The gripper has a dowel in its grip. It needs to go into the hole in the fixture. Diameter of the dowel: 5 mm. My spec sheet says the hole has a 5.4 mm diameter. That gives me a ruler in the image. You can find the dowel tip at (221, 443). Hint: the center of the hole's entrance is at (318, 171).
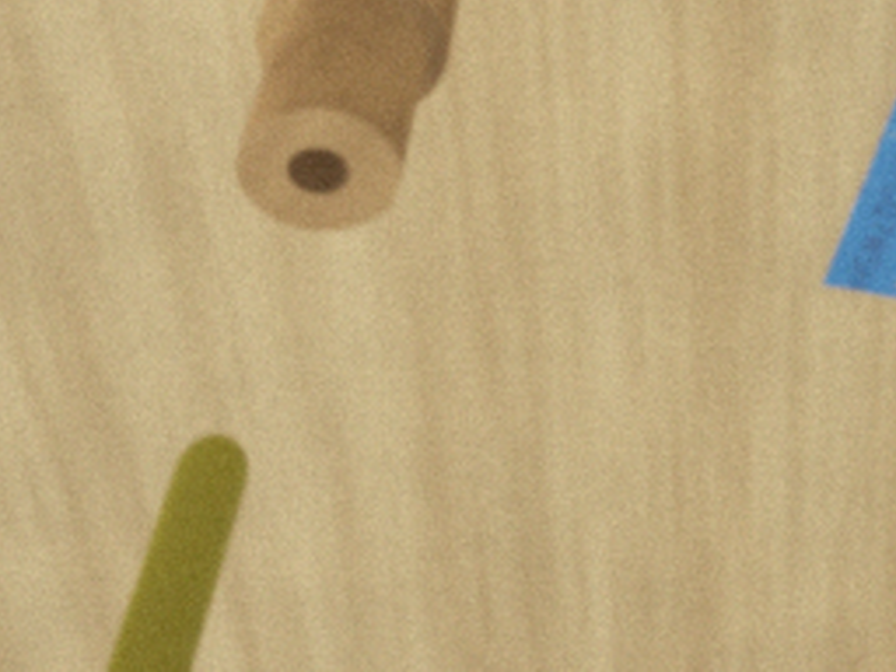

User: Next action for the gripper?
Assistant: Shift the dowel 2 mm to the right and 5 mm away from the viewer. Then push it straight in.
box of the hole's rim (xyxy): [286, 147, 349, 194]
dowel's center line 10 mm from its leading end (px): (178, 576)
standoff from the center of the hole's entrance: 32 mm
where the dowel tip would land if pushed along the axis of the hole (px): (312, 123)
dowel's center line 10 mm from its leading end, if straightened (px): (182, 578)
